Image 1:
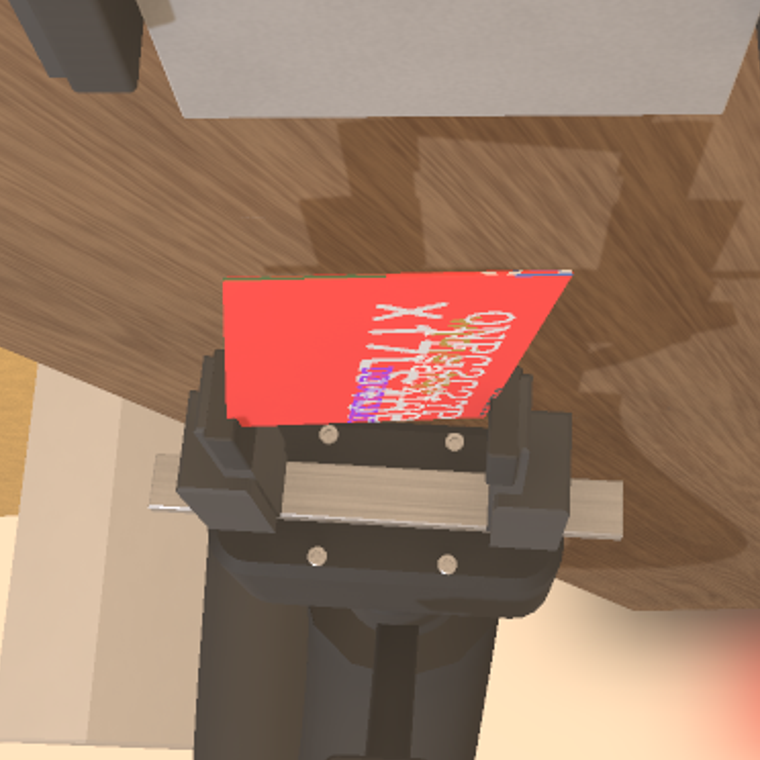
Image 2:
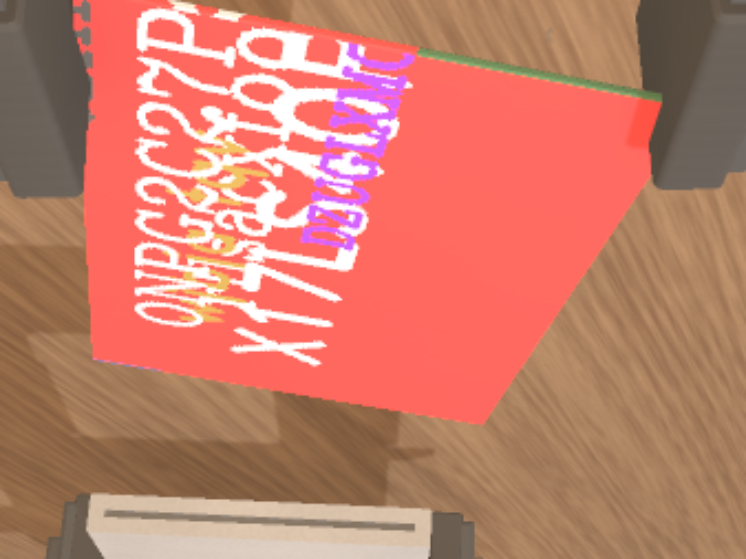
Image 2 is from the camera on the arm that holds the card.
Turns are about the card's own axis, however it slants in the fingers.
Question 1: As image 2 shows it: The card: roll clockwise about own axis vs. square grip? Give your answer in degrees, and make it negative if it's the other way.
+8
